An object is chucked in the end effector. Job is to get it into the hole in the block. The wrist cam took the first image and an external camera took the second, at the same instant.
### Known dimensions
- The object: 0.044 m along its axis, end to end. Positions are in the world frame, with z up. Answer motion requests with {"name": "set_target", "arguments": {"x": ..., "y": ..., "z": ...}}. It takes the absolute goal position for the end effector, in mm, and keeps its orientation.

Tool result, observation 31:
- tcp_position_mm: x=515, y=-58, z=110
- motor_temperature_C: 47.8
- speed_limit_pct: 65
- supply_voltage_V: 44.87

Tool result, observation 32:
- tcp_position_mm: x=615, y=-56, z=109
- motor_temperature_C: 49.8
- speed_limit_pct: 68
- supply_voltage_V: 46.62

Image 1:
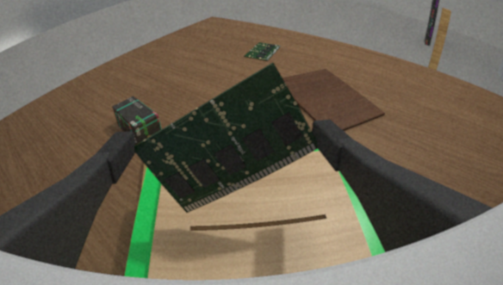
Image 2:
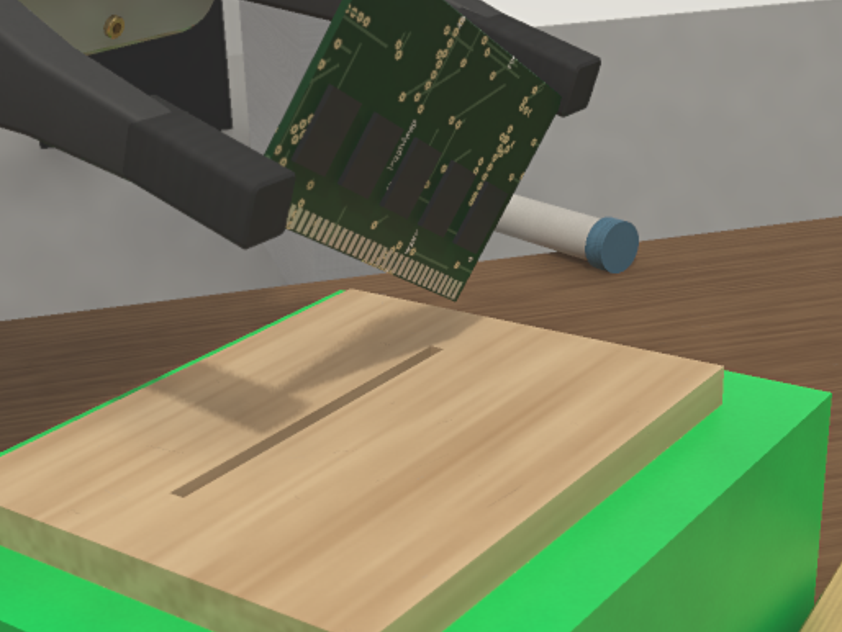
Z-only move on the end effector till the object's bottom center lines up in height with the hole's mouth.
{"name": "set_target", "arguments": {"x": 615, "y": -56, "z": 81}}
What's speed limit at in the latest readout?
68%
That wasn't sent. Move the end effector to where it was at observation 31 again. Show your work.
Now at x=615, y=-56, z=109
Move by x=-100, y=-2, z=1
x: 615 - 100 = 515
y: -56 - 2 = -58
z: 109 + 1 = 110
=> {"name": "set_target", "arguments": {"x": 515, "y": -58, "z": 110}}
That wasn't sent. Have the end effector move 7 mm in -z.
{"name": "set_target", "arguments": {"x": 615, "y": -56, "z": 102}}
